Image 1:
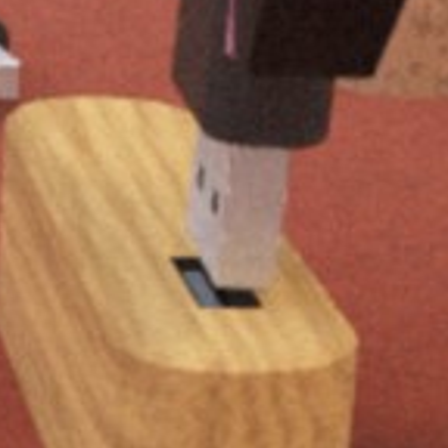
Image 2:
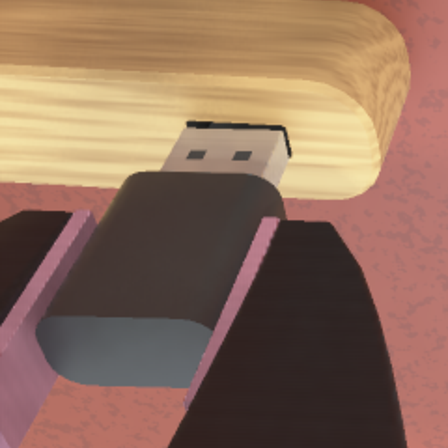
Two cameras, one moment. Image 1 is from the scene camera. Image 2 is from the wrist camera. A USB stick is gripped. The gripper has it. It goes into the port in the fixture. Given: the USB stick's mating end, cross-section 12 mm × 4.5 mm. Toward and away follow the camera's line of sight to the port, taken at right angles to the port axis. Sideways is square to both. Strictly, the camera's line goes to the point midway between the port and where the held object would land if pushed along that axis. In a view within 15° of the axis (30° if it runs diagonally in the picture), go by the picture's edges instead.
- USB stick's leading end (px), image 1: (228, 260)
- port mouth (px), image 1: (215, 281)
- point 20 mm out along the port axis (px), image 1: (233, 29)
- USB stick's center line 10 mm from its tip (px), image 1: (243, 137)
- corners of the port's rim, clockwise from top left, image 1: (167, 255), (230, 255), (265, 308), (199, 309)
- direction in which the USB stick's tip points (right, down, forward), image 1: [-0.16, 0.94, 0.29]
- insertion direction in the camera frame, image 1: [-0.11, 0.96, 0.26]
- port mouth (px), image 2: (239, 139)
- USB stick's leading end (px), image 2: (237, 143)
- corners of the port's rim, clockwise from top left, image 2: (184, 120), (285, 125), (293, 158), (194, 153)
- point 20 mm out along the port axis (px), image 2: (181, 247)
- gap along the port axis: 1.9 mm
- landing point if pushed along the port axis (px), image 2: (242, 134)
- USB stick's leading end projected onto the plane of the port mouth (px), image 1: (226, 283)

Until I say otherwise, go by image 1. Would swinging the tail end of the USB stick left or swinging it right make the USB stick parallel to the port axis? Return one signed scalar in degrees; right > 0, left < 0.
-3

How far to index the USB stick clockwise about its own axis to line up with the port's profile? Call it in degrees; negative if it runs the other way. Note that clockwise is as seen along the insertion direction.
0

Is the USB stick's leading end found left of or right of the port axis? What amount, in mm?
right, 0.9 mm

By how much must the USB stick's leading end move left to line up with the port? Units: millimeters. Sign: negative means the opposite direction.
0.9

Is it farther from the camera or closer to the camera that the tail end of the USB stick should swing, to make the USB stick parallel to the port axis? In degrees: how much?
farther, 2°

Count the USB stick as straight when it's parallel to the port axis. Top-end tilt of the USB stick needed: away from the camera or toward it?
The top end needs tilting 2° away from the camera.

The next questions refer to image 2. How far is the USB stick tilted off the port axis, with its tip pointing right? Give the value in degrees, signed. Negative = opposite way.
-1
